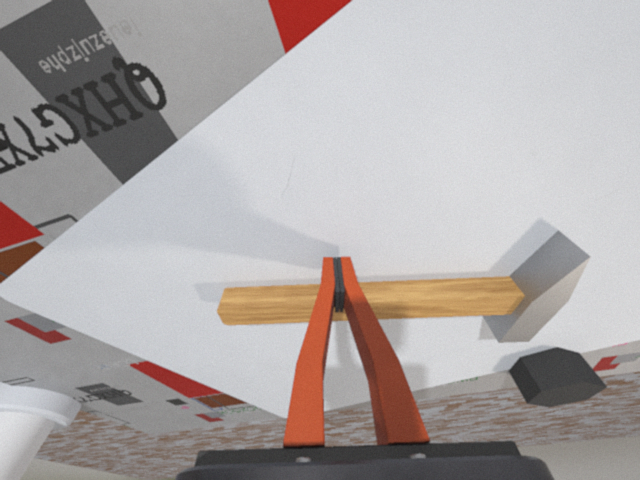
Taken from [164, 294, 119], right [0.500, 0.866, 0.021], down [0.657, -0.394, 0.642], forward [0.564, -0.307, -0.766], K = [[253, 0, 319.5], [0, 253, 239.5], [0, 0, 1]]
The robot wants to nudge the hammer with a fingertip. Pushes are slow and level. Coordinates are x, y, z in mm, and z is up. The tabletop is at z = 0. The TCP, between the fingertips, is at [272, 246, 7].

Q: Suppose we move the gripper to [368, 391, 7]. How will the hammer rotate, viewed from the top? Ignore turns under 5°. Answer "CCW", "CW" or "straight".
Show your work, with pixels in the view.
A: The push goes from [336, 267] to [591, 274].
In the view, it goes mostly right.
The center of mass is at [506, 300]. Projected to the push's height, it's at [502, 295].
The push's line passes above the center of mass.
Pushing right, above the center of mass, turns it clockwise.
Answer: CW

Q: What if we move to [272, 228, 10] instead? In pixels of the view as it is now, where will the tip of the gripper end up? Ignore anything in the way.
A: [312, 281]

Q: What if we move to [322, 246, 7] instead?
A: [367, 307]
